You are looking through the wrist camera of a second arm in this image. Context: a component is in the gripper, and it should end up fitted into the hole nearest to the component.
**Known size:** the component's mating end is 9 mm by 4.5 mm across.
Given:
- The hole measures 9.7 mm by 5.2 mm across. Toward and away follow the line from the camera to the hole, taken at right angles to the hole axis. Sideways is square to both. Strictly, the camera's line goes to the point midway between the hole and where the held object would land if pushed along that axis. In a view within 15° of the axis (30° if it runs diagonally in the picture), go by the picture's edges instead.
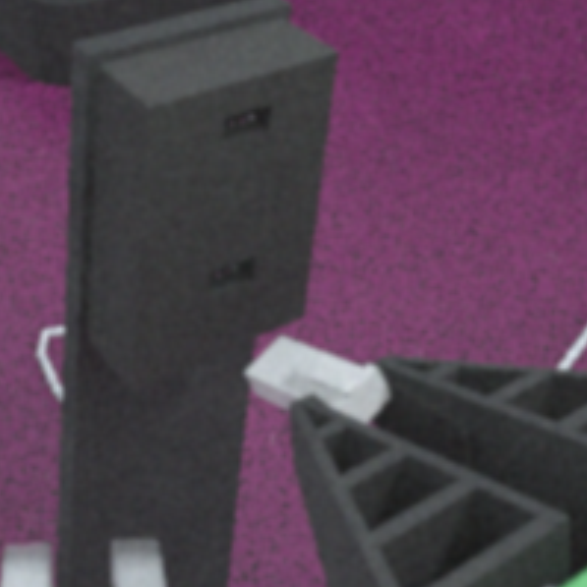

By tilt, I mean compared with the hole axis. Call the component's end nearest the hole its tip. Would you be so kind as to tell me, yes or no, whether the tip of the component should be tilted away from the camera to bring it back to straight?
No

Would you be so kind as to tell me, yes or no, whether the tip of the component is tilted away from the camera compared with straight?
Yes

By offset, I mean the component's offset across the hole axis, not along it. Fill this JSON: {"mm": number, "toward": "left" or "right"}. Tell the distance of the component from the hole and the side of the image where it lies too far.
{"mm": 6.2, "toward": "left"}

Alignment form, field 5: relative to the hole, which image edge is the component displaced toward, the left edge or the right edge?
Left edge

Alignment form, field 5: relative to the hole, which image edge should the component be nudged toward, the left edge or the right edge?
Right edge

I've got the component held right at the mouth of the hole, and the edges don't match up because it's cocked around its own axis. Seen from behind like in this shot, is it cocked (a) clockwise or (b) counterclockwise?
b

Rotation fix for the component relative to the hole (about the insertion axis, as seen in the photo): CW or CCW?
CW

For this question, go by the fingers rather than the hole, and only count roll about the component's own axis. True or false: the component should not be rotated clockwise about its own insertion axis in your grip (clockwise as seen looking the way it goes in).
False

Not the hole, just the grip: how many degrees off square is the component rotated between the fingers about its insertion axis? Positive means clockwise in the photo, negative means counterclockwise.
-20°

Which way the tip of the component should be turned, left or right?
It should be turned to the right.

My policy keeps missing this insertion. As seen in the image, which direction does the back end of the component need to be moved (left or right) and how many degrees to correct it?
Left, 15 degrees

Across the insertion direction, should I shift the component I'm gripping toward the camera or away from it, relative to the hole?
I should shift it toward the camera.

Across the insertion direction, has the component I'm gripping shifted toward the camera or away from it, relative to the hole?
It has shifted away from the camera.
